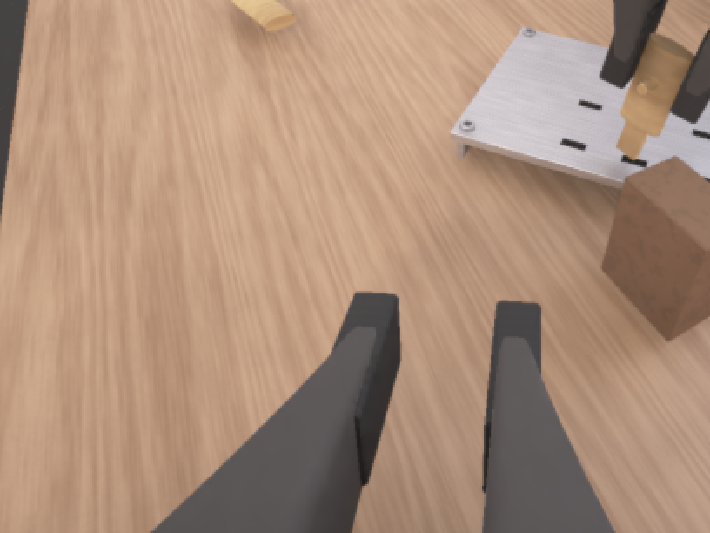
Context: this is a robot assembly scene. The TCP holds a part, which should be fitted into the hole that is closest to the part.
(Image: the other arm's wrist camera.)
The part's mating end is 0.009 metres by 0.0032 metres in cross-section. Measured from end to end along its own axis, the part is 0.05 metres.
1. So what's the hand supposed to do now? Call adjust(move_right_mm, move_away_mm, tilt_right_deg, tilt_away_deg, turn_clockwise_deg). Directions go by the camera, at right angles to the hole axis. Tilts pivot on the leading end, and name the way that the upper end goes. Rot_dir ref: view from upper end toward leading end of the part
adjust(3.6, 2.2, -7, 2, -23)

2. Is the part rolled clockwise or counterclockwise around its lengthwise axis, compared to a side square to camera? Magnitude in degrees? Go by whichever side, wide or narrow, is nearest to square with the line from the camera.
Unclear from this view: probably between 42 deg clockwise and 13 deg clockwise. A closer look or another angle would help.

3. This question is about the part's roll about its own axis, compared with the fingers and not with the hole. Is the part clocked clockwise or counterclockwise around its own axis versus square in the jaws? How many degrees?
Hard to tell from this view: probably between 19 deg clockwise and 10 deg counterclockwise. A closer look or another angle would help.

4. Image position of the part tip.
[626, 152]

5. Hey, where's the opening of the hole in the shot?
[634, 161]

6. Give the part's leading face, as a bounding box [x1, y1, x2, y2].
[615, 144, 638, 160]

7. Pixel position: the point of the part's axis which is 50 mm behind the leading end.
[672, 46]

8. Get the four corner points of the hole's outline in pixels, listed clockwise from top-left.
[622, 154], [648, 161], [646, 168], [620, 161]

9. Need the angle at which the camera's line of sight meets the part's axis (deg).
50 deg

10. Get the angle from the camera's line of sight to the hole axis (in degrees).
51 deg

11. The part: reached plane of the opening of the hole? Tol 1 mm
no

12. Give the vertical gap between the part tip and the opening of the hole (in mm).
5.3 mm

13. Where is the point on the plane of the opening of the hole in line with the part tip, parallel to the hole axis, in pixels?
[624, 162]

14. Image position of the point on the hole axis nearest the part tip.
[637, 151]
